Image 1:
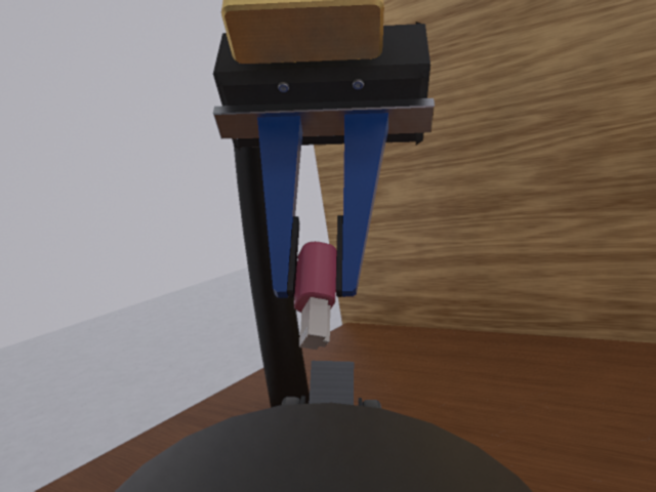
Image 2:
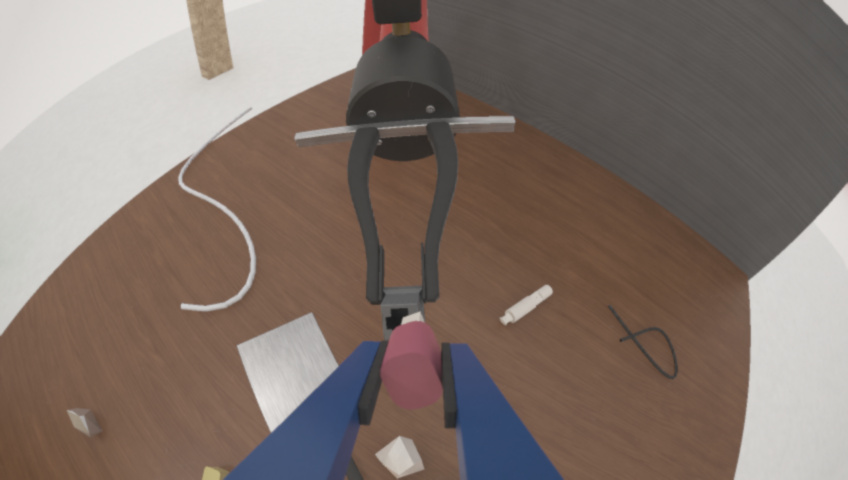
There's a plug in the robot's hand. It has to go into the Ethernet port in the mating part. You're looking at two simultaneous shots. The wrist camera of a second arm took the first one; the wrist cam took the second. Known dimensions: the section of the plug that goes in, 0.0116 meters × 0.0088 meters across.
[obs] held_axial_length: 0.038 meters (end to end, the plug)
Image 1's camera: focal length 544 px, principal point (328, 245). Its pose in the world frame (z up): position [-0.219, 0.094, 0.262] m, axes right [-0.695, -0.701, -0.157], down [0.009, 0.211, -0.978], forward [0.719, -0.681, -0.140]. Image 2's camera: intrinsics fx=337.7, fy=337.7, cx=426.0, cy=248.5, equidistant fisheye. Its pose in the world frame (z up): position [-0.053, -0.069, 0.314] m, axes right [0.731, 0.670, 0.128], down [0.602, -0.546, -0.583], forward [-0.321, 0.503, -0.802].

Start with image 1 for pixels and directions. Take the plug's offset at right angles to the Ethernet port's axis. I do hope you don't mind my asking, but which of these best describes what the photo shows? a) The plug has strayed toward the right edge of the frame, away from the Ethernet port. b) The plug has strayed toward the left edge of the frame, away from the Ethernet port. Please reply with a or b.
b

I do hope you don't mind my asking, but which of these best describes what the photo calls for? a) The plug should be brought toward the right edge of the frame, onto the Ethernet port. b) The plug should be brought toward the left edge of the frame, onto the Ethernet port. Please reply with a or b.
a

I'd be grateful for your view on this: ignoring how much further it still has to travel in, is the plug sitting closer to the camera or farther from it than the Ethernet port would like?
closer

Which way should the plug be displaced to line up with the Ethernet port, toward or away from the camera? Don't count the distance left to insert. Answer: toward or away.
away

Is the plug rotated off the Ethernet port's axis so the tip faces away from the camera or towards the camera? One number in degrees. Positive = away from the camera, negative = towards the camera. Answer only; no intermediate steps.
0.0

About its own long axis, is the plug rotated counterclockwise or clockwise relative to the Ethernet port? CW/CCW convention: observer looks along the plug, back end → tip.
Counterclockwise
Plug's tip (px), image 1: (312, 342)
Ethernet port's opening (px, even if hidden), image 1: (332, 369)
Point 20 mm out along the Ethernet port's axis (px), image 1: (333, 317)
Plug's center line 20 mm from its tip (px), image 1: (315, 293)
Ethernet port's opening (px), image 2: (400, 322)
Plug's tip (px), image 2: (417, 328)
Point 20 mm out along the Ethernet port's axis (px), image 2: (394, 343)
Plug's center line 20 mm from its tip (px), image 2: (415, 352)
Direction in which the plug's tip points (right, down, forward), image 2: [0.02, -0.14, 0.99]
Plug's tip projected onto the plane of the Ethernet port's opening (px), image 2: (418, 319)
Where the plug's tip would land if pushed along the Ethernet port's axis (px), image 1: (311, 367)
